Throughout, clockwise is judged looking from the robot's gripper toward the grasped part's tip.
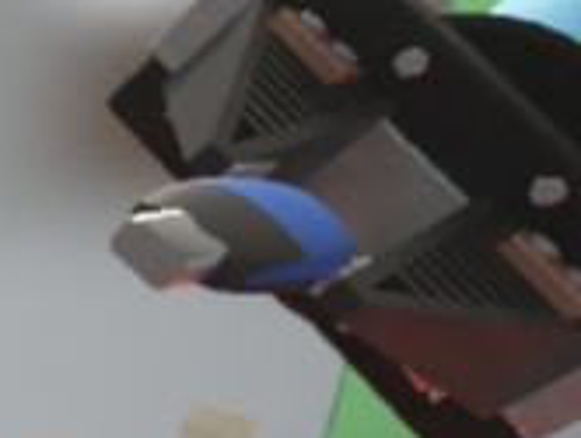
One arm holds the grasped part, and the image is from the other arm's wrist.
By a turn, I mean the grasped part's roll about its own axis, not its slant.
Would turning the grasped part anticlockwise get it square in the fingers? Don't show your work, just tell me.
Yes
